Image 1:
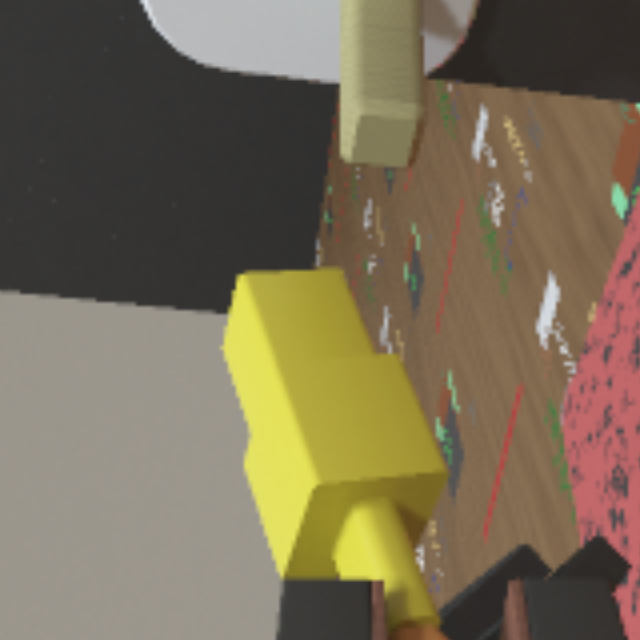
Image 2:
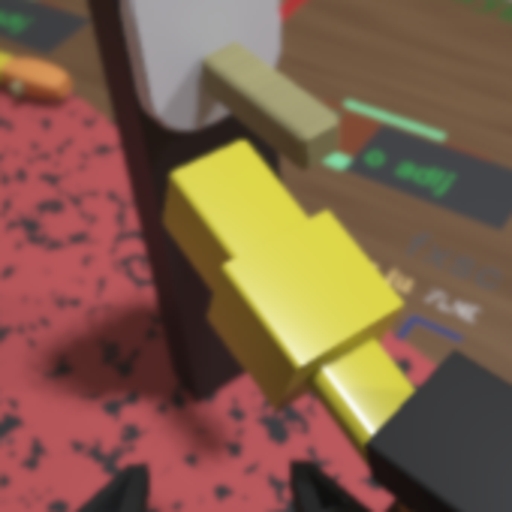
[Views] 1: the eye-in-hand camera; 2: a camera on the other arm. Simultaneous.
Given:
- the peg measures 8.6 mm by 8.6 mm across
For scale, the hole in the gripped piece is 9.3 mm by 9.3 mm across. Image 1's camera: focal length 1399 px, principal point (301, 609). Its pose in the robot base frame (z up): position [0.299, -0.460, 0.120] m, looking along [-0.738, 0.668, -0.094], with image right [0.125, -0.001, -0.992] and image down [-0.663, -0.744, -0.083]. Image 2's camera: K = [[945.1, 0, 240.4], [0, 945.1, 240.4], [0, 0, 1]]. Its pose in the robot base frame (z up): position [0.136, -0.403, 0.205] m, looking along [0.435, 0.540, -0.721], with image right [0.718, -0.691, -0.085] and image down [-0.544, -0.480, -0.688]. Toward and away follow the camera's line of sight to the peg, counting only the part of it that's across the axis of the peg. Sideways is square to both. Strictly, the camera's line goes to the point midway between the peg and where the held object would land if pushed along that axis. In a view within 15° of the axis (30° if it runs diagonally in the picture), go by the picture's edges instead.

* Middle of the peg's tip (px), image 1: (383, 141)
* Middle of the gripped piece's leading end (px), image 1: (281, 309)
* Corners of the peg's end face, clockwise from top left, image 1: (359, 113), (417, 120), (406, 168), (350, 161)
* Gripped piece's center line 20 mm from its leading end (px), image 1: (328, 434)
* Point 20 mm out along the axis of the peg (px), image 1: (386, 268)
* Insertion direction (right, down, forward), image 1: [0.02, -0.83, 0.56]
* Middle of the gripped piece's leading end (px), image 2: (202, 181)
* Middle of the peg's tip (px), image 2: (322, 146)
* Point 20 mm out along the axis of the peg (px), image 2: (405, 211)
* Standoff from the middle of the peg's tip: 2 mm
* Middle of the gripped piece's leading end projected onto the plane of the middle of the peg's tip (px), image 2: (195, 174)
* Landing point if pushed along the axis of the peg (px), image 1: (281, 297)
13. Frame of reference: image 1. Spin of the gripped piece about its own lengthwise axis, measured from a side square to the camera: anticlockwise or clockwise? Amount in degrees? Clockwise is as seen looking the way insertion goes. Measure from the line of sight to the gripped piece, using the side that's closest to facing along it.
25 degrees clockwise
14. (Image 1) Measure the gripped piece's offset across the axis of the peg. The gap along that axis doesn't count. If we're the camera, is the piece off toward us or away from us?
away from us
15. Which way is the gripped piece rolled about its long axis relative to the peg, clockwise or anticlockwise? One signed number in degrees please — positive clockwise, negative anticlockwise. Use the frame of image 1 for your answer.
4
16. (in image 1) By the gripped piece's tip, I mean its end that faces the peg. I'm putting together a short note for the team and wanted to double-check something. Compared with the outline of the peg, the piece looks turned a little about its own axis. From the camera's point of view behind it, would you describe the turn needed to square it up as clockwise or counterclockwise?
Counterclockwise
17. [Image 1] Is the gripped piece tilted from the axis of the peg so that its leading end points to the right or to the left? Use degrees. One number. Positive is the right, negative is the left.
-17
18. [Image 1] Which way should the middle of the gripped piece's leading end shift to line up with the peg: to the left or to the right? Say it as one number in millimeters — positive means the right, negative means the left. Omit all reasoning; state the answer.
12
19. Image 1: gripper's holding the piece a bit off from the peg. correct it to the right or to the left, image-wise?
to the right
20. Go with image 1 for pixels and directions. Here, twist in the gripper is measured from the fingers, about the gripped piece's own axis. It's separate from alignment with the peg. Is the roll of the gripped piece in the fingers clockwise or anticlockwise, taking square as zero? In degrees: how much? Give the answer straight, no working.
12 degrees clockwise
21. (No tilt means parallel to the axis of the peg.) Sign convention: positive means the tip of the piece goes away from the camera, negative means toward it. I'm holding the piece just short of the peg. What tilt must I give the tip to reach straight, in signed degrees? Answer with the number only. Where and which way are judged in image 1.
4
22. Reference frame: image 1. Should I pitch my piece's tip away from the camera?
Yes.
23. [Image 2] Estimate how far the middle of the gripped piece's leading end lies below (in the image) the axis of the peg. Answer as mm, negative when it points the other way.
16
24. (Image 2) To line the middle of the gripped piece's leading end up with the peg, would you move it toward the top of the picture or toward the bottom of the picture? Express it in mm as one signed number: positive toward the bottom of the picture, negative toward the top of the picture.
-16
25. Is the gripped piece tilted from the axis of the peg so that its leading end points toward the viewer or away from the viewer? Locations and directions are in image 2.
Toward
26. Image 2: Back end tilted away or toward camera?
away
